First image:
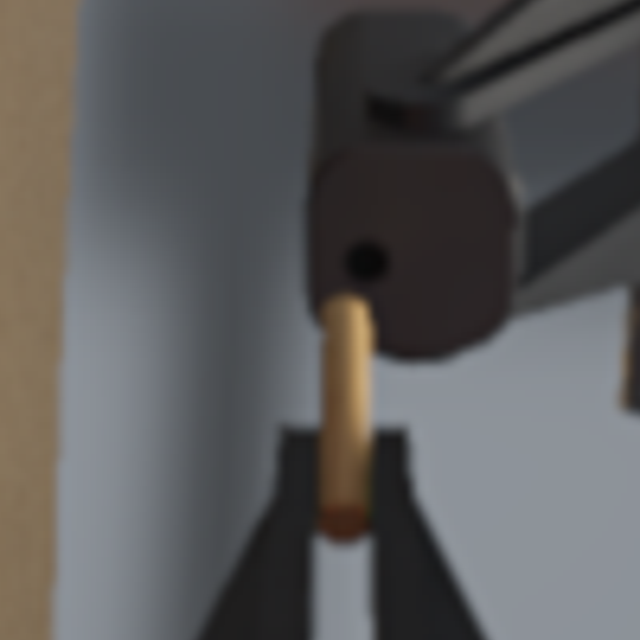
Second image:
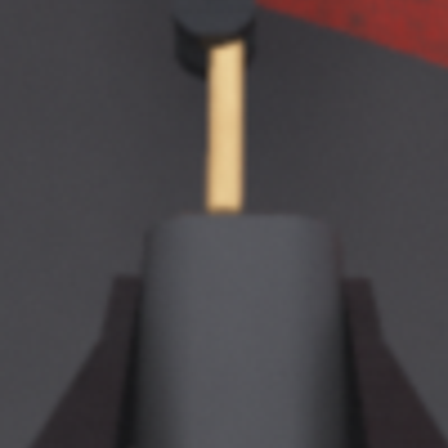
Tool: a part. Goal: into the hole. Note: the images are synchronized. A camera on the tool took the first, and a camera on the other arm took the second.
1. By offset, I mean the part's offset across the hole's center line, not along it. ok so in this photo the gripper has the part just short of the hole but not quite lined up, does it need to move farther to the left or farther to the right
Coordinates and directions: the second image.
farther to the right
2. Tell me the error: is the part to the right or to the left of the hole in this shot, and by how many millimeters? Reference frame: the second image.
To the left, 2 millimeters
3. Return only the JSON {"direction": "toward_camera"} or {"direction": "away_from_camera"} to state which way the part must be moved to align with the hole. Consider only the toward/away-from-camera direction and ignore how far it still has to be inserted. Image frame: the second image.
{"direction": "toward_camera"}
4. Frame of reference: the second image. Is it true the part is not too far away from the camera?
No
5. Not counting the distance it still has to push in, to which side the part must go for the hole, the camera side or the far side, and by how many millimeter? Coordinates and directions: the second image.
To the camera side, 3 mm.
